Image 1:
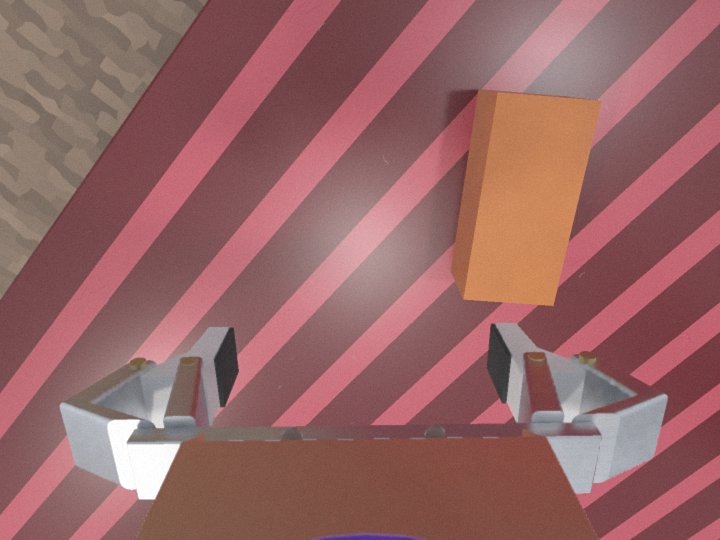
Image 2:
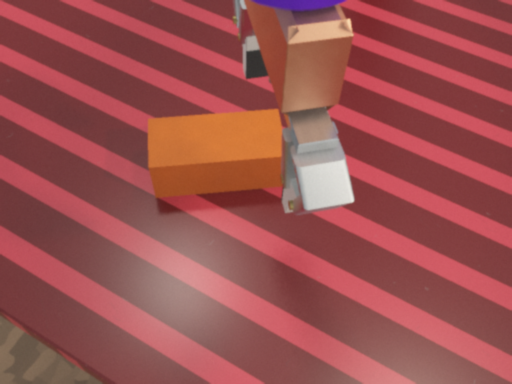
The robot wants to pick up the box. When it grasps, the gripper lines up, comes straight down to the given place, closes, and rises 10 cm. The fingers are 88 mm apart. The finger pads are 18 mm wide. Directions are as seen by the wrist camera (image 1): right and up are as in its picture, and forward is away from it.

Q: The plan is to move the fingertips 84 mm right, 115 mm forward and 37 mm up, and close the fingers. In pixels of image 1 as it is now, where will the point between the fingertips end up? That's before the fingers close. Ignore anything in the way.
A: (507, 252)

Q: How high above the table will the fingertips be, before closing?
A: 21 mm

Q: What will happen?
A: It's held firmly, and lifts cleanly.

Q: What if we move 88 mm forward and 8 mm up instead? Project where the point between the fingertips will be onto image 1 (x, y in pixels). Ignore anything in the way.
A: (361, 306)

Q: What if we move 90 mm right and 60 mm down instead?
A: (620, 519)

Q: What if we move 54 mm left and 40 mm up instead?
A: (209, 234)

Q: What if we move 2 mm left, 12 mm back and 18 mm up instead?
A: (356, 298)

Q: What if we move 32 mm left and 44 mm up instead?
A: (271, 221)

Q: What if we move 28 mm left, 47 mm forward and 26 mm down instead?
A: (298, 390)

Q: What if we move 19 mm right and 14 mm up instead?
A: (417, 307)

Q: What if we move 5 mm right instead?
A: (376, 347)
